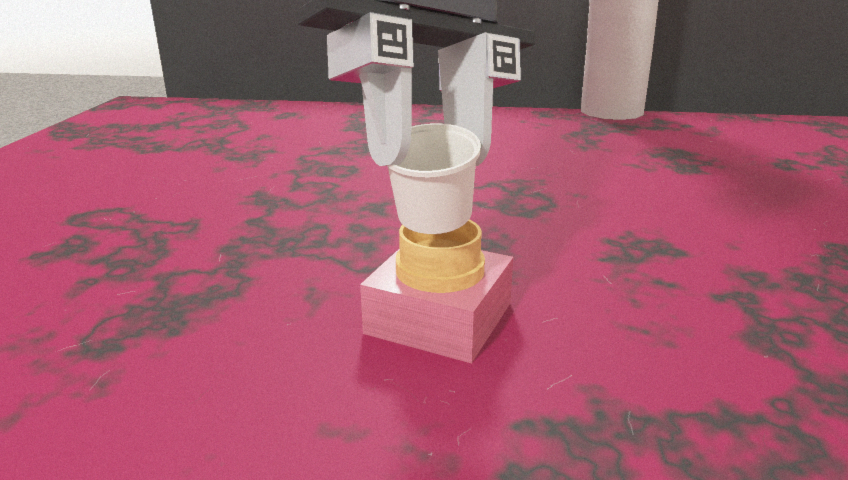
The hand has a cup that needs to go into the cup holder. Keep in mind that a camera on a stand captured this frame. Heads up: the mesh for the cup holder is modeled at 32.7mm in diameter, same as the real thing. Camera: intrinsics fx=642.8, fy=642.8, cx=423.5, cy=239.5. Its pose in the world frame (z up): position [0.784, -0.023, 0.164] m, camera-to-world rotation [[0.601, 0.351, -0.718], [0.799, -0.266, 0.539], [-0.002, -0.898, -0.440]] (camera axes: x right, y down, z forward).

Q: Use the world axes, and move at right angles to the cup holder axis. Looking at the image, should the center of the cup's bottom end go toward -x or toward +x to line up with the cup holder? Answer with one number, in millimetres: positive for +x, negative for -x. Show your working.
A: Move to the right ≈ 2.3 mm, along [0.62, 0.79, 0.00]
Move away from the viewer ≈ 11.4 mm, along [-0.79, 0.62, 0.00]
x: 2.3 × 0.62 + 11.4 × -0.79 = -7.6 mm
=> -7.6
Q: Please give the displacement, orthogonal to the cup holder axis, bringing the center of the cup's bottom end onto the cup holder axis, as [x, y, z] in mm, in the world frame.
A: [-7.5, 8.9, 0.0]
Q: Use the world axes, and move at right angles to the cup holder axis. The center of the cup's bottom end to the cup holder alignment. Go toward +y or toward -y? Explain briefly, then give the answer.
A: Move to the right ≈ 2.3 mm, along [0.62, 0.79, 0.00]
Move away from the viewer ≈ 11.4 mm, along [-0.79, 0.62, 0.00]
y: 2.3 × 0.79 + 11.4 × 0.62 = 8.9 mm
=> +y
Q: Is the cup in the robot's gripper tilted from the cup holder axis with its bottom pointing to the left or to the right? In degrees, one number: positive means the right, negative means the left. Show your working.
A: Bottom at x=434, y=211
30 mm back along its center line: x=430, y=146
If it were straight, that would be at x=435, y=140
The difference has a component of 4.5 px to the left
At about 2.61 px/mm, that's 4.5 / 2.61 = 1.7 mm
Its back end leans asin(1.7 / 30) = 3° that way, so its bottom points to the right
=> 3
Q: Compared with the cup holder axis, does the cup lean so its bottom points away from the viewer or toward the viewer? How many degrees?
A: 11° away
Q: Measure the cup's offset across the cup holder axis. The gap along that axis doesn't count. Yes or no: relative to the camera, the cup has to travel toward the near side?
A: No
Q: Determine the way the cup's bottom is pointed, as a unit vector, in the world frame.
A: [-0.11, 0.16, -0.98]
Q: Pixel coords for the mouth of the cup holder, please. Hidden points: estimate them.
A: x=440, y=230
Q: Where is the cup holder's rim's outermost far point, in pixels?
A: x=440, y=215
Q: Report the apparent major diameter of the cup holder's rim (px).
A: 75
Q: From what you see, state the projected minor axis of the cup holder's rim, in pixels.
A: 32
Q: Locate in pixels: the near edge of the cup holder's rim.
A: x=440, y=247
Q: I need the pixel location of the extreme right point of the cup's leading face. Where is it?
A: x=471, y=210
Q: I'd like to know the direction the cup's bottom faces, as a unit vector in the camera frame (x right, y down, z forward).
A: [0.06, 0.80, 0.60]
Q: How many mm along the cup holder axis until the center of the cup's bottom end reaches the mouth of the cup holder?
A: 13.8 mm
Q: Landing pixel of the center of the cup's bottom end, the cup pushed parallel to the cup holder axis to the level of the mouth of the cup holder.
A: x=434, y=242
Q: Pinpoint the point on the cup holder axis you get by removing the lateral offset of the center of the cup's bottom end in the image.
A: x=440, y=201
